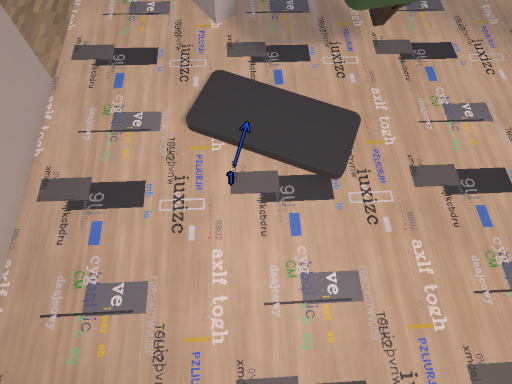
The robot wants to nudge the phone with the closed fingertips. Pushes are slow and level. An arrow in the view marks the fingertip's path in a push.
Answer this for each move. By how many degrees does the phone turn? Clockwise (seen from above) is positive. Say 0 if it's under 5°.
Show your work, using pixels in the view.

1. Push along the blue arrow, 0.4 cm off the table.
Center of mass: (273, 121)
Path: (234, 165) to (247, 122)
Looking along the push, its line passes 2.3 cm left of the center of mass.
Pushing on the left turns it clockwise.
Answer: 20
